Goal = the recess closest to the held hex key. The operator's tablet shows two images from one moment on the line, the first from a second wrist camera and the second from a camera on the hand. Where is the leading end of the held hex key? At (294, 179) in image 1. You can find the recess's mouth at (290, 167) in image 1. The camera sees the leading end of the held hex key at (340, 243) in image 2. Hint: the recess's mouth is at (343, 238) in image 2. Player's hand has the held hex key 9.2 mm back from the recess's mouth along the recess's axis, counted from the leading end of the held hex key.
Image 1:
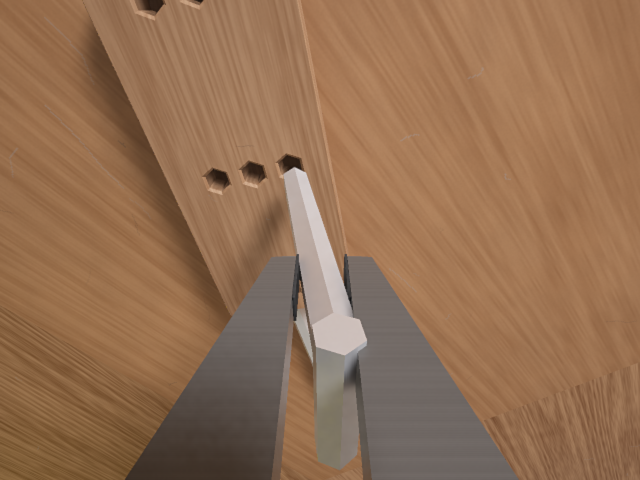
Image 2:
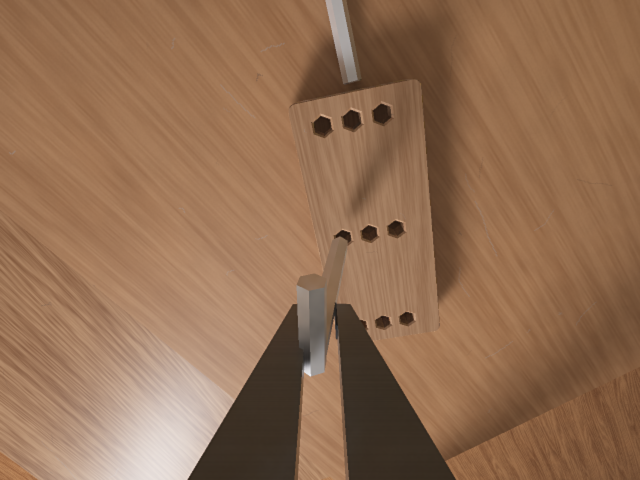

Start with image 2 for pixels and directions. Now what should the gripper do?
Swing the held hex key's back end 9 deg right, pivoting on its leading end. Roll it 11 deg counterclockwise, as seen from its back end. Shift the held hex key 2.3 mm right and 1.0 mm to the far side. Then push it straight in.

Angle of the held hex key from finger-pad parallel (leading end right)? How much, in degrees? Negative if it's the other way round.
9
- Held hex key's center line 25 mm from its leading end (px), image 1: (302, 208)
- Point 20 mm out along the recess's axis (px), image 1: (285, 189)
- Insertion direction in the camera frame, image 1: [0.00, -0.54, 0.84]
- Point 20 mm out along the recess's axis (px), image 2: (345, 253)
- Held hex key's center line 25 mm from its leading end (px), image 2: (334, 267)
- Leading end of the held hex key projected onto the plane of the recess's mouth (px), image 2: (339, 237)
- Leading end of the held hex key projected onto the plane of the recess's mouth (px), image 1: (296, 169)

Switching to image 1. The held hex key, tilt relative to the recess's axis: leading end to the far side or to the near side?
Far side

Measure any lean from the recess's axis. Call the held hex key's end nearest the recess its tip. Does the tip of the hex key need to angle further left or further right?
Further right

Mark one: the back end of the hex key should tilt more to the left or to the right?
left
